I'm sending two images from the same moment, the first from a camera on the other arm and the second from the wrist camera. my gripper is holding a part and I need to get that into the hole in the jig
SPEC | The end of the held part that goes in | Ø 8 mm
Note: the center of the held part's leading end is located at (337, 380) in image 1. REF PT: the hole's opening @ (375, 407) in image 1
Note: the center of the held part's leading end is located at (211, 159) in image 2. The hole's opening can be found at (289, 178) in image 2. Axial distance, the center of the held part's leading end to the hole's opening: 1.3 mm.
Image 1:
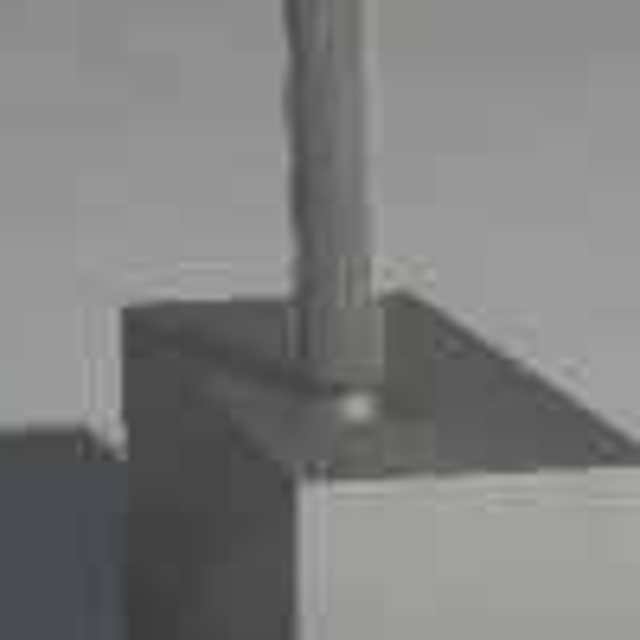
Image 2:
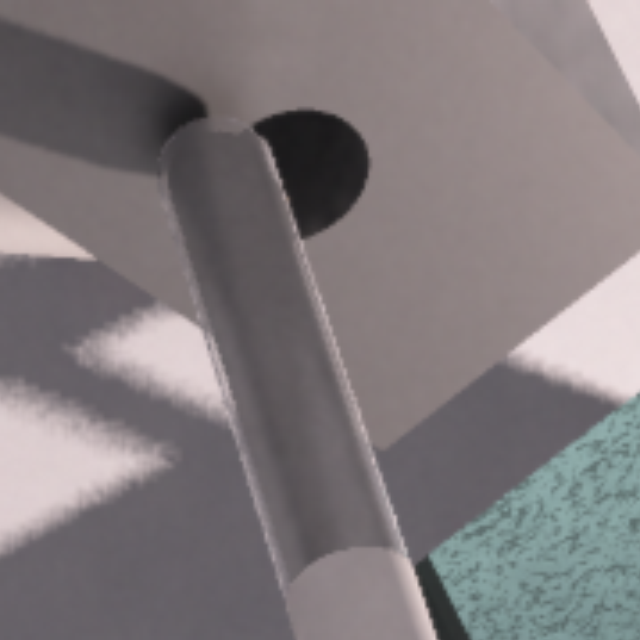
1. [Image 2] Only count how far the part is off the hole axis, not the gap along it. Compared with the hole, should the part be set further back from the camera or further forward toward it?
Further back
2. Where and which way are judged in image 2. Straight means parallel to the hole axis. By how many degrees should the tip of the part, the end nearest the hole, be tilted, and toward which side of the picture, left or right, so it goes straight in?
2° to the left
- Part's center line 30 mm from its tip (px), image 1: (327, 53)
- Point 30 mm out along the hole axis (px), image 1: (377, 75)
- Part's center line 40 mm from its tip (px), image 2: (362, 627)
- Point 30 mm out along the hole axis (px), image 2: (417, 501)
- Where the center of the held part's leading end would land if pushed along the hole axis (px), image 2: (206, 146)
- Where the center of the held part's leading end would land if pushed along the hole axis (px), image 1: (337, 393)
